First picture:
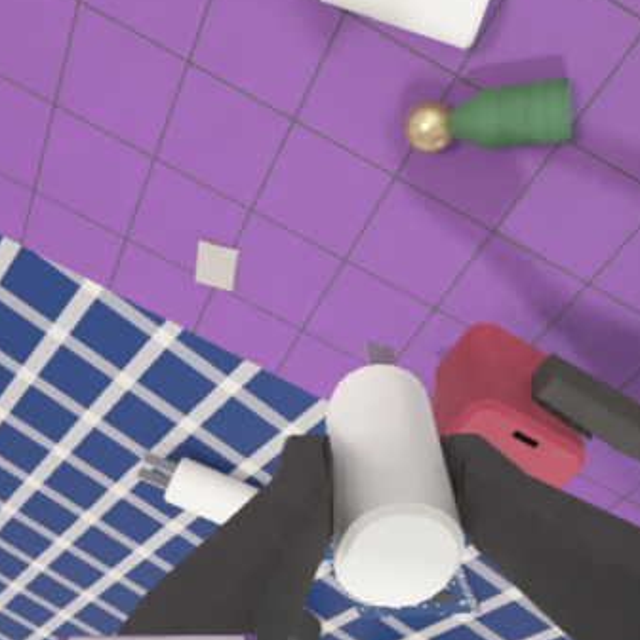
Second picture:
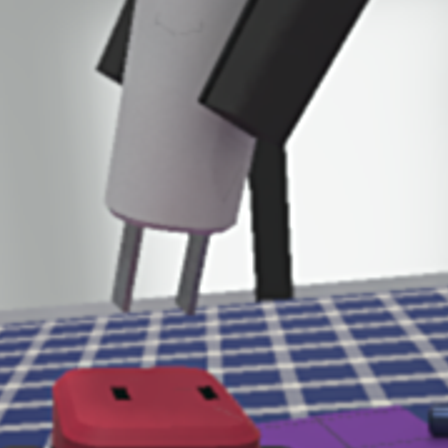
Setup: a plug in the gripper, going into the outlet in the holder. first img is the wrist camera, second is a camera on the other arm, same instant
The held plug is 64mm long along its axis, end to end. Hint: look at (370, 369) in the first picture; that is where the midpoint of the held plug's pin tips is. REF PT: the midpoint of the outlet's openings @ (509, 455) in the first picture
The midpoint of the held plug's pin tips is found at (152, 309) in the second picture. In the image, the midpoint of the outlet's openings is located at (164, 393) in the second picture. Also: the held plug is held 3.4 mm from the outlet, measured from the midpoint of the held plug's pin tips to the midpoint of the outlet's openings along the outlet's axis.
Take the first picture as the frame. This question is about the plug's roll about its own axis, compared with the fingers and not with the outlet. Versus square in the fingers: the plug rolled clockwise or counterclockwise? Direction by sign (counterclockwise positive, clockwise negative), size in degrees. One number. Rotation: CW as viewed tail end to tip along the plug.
-16
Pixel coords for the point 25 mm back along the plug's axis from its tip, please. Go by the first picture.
(379, 430)
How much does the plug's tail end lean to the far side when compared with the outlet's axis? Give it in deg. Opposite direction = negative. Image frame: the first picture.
-2
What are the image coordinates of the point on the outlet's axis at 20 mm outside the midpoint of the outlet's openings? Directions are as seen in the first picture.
(513, 510)
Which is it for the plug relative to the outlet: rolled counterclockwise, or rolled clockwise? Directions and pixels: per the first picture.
Counterclockwise
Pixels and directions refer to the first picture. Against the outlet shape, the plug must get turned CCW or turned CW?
CW
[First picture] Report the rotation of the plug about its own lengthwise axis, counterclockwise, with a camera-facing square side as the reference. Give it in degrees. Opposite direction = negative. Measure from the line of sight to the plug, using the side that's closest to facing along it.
-26
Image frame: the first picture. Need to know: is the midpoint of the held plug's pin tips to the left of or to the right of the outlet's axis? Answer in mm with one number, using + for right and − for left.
-34.3
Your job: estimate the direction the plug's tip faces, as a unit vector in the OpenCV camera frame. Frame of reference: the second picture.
[-0.13, 0.90, 0.41]
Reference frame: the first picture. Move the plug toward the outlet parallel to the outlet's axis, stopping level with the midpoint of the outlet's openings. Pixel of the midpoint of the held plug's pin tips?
(371, 361)
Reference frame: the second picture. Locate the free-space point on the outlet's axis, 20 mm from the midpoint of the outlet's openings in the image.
(170, 255)
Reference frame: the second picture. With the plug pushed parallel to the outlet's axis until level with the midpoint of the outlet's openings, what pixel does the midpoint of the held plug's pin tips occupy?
(151, 327)
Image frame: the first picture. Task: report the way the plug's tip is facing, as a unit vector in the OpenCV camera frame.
[-0.02, -0.52, 0.85]
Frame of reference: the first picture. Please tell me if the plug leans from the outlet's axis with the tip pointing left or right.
Left
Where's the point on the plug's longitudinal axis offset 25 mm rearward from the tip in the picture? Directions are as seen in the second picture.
(178, 173)
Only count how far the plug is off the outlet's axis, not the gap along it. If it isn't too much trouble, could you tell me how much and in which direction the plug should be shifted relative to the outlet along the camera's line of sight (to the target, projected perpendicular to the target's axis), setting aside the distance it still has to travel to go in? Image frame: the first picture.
26.5 mm away from the camera
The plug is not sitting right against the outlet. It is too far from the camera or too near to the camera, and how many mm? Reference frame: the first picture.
Too near to the camera, by 26.5 mm.
